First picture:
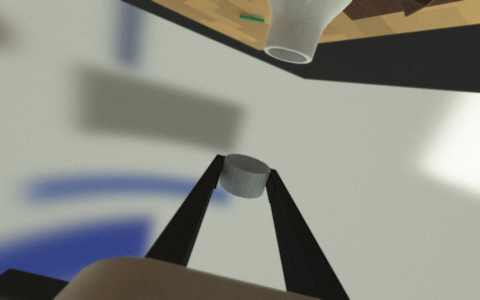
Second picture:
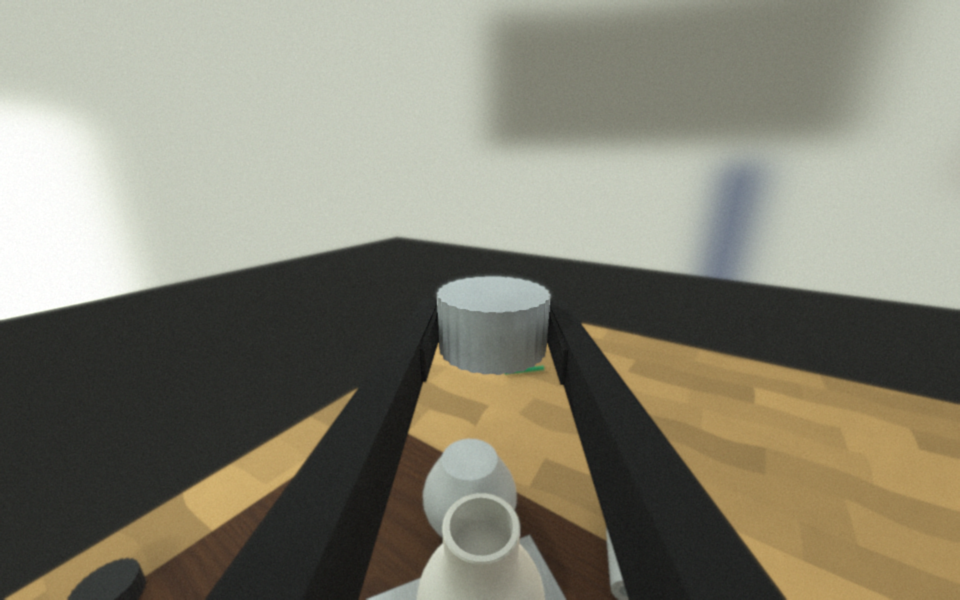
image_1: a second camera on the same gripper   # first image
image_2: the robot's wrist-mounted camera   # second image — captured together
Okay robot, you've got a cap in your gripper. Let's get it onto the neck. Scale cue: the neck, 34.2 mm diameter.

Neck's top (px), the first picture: [286, 55]
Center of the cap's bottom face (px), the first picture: [247, 163]
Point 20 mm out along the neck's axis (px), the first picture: [277, 85]
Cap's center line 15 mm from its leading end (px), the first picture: [243, 178]
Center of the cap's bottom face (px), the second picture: [492, 346]
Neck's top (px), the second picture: [481, 524]
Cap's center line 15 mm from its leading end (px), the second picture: [493, 309]
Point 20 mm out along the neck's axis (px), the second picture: [481, 489]
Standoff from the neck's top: 85.2 mm
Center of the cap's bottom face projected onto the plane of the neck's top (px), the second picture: [490, 515]
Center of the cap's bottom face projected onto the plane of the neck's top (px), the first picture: [280, 55]
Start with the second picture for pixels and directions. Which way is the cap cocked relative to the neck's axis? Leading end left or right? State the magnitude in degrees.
0°
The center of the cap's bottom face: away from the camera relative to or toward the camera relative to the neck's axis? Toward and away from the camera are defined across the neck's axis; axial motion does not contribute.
Away
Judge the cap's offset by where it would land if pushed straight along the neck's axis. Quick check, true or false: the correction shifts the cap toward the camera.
True
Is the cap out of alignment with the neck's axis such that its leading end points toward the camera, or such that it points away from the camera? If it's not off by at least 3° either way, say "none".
none
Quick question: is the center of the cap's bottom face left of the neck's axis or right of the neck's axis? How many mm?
3.9 mm right
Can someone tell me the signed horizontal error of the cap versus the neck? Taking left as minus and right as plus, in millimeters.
+3.9 mm
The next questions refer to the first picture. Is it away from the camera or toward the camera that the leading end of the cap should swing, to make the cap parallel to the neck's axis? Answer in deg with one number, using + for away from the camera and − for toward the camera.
0
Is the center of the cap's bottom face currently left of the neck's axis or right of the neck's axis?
Left
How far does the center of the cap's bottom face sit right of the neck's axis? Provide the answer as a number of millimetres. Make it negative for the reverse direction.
-4.4
